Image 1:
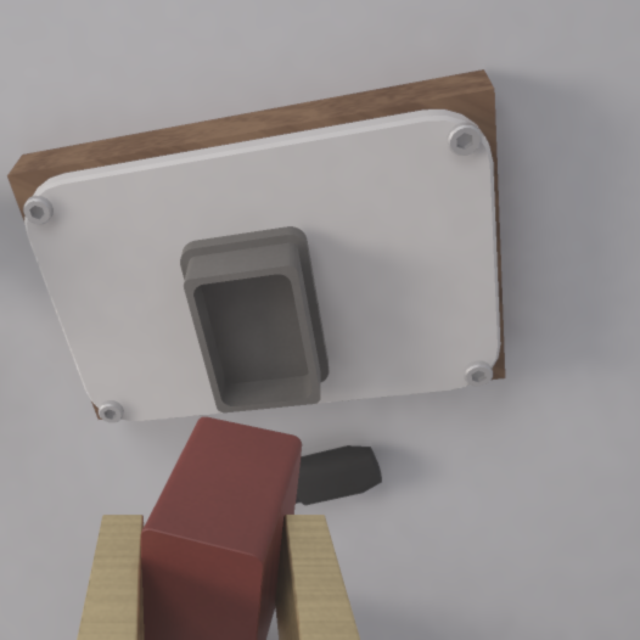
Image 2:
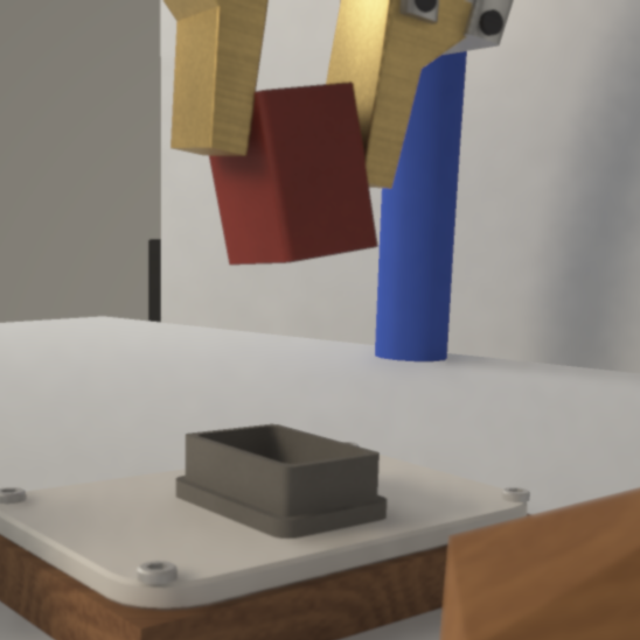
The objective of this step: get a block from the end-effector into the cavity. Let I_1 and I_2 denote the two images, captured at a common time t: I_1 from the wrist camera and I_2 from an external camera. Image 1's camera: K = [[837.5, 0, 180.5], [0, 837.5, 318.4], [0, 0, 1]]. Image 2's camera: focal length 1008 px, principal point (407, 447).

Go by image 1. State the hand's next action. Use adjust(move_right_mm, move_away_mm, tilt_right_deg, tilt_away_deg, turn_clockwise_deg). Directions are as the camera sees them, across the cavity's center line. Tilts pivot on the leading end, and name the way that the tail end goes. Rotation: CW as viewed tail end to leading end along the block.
adjust(-0.8, -6.3, 11, 3, -14)
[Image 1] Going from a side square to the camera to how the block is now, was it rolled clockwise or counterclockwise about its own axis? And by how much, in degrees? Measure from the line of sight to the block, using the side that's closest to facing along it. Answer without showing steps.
counterclockwise, 12°
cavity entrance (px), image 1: (254, 344)
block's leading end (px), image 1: (244, 493)
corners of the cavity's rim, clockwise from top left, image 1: (190, 286), (289, 272), (313, 398), (223, 407)
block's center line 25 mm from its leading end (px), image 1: (206, 593)
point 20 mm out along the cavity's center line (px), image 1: (248, 402)
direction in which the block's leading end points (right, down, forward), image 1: [0.31, -0.48, 0.82]
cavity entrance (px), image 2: (280, 443)
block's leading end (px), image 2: (300, 256)
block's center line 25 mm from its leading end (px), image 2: (278, 124)
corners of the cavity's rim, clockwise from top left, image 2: (192, 434), (273, 425), (371, 452), (289, 465)
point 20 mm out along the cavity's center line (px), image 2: (282, 348)
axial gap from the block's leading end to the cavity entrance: 38.8 mm
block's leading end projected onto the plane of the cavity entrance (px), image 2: (295, 449)
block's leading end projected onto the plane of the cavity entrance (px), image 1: (255, 367)
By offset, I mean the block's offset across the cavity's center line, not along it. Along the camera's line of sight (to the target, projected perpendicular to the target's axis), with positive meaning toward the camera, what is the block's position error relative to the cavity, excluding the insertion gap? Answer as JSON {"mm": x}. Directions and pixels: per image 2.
{"mm": 5.6}
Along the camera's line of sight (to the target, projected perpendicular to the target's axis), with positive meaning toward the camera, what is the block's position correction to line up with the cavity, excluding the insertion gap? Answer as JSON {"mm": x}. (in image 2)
{"mm": -5.6}
